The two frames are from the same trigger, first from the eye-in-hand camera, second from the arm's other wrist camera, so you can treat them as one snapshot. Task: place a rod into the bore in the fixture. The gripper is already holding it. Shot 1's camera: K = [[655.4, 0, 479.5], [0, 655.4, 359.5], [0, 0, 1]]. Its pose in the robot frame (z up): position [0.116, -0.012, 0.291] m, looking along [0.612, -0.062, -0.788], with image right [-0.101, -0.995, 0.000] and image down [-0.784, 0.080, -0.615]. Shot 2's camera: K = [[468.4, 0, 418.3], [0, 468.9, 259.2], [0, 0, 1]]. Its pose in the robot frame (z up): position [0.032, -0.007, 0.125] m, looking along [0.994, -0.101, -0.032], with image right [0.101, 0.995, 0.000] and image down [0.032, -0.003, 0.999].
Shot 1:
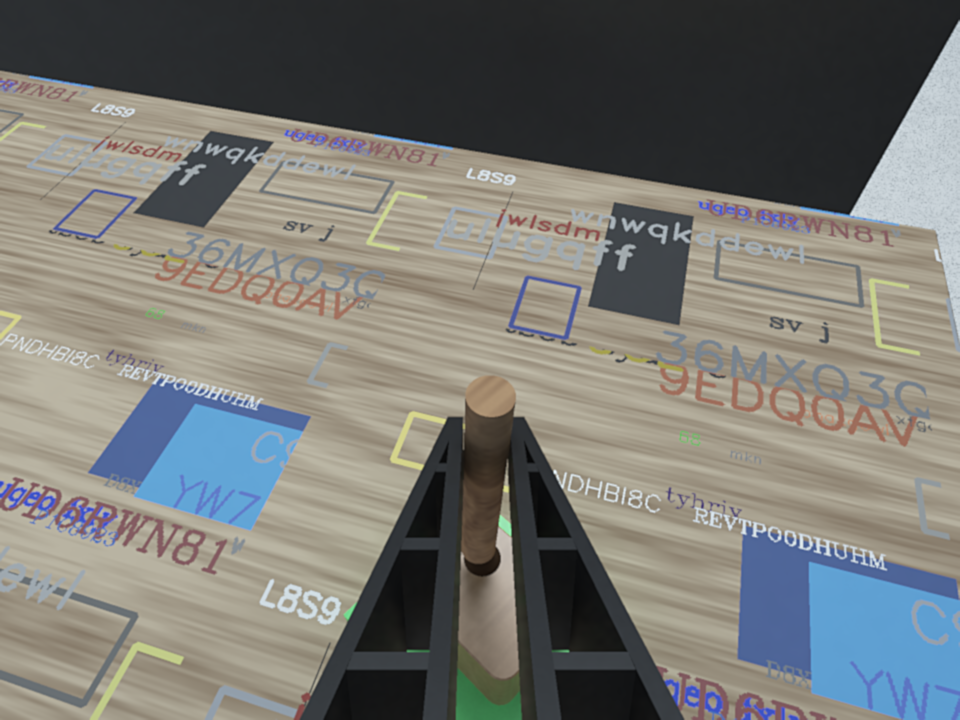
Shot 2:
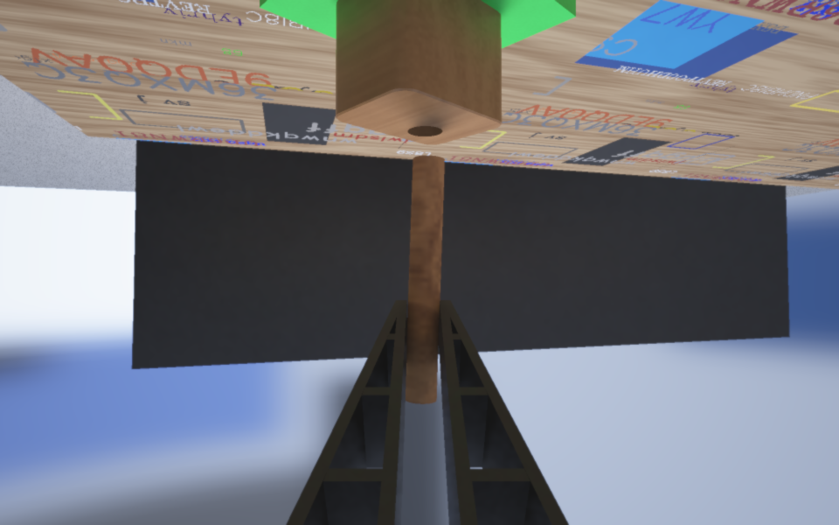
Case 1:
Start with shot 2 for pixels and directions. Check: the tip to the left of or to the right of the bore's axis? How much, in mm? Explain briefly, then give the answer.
Tip at (428, 159), bore at (425, 131)
Gap along the axis ≈ 10.1 mm
Pushed straight in, it lands at (428, 131)
Its miss has a component of 3.8 px to the right
Scale that way ≈ 2.76 px/mm
Offset = 3.8 / 2.76 = 1.4 mm
=> Right, 1.4 mm
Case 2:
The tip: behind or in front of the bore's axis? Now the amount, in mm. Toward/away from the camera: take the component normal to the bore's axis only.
0.0 mm
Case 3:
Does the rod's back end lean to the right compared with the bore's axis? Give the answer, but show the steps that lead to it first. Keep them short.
Tip at (428, 159)
50 mm back along its center line: (424, 298)
If it were straight, that would be at (428, 298)
The difference has a component of 4.8 px to the left
At about 2.79 px/mm, that's 4.8 / 2.79 = 1.7 mm
Its back end leans asin(1.7 / 50) = 2° that way, so its tip points to the right
=> No
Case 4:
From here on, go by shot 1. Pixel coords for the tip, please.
(478, 546)
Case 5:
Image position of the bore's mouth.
(482, 558)
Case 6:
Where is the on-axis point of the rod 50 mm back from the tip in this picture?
(484, 473)
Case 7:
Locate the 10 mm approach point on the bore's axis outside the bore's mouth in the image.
(482, 546)
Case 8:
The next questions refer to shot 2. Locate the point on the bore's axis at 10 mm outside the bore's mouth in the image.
(425, 158)
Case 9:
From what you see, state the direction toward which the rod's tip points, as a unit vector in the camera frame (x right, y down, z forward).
[0.03, -1.00, 0.03]
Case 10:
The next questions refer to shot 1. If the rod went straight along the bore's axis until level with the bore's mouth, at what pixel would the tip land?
(478, 558)
